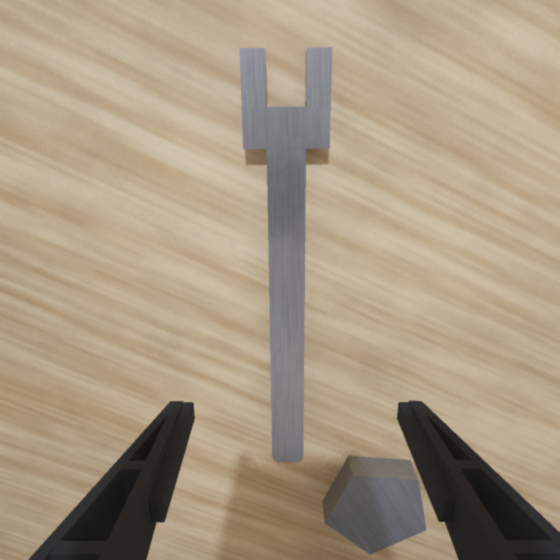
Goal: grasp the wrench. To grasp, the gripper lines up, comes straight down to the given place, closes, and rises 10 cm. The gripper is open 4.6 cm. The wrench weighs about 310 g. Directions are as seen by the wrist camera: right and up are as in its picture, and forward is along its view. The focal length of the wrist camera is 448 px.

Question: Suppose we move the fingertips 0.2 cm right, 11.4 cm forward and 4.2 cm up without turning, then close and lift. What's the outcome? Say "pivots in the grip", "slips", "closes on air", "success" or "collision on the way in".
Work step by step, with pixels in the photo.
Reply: Open fingertips: (244, 254) and (339, 254)
Their height above the table: 0.3 cm
Way in: clear.
The fingers overlap it by 0.7 cm from their tips.
Width at the pads: 1.6 cm
Once gripped, the pads press on it head-on.
Weight: about 310 g
Center of mass: (286, 264), 0.5 cm horizontally from the middle of where it's gripped
The pads can hold that.
Answer: success

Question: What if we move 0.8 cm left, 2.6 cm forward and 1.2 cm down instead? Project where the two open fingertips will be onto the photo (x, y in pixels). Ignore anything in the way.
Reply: (184, 425) and (345, 425)
